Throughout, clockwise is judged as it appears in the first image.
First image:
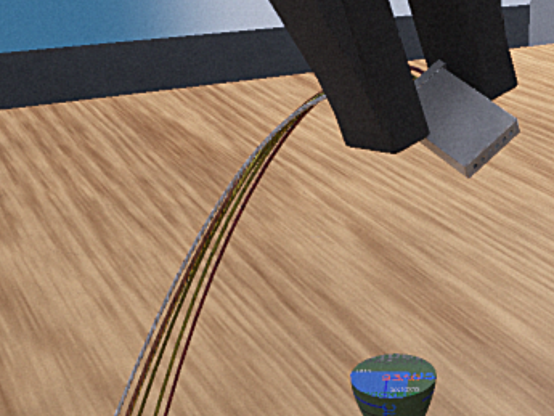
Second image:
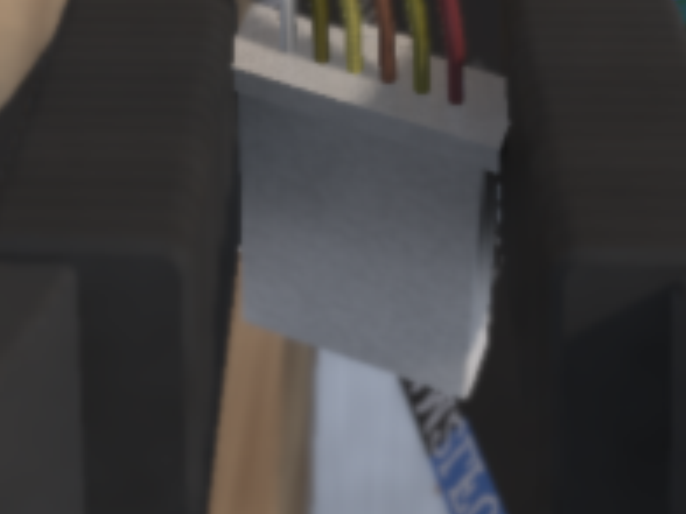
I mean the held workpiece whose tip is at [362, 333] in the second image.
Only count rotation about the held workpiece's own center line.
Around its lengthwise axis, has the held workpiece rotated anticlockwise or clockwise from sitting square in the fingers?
anticlockwise
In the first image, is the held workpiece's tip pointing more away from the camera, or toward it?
toward
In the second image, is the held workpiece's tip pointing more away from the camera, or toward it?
away
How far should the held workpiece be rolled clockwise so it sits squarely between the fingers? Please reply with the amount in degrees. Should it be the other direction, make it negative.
19
